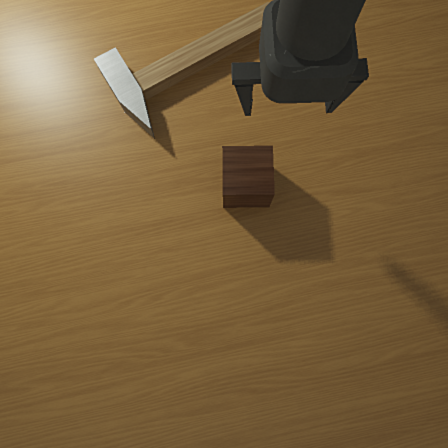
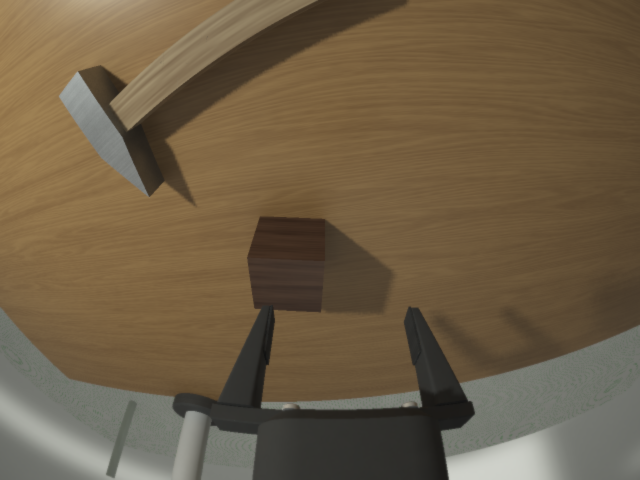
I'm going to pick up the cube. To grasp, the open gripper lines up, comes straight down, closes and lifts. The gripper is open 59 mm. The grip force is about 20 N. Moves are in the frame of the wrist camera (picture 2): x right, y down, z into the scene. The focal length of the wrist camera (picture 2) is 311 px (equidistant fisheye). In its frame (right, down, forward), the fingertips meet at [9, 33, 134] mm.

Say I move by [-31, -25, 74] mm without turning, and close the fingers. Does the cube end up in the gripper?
Yes.

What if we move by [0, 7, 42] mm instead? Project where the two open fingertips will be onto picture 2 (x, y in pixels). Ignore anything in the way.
[284, 308] and [386, 309]

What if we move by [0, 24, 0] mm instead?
[275, 363] and [402, 363]
